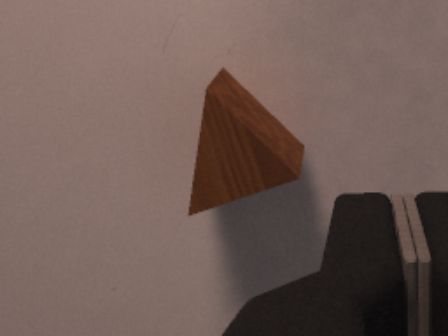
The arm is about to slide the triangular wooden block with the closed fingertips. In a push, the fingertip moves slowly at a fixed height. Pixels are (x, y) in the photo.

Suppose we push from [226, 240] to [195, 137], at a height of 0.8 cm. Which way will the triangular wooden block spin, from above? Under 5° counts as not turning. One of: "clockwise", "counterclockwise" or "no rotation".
clockwise
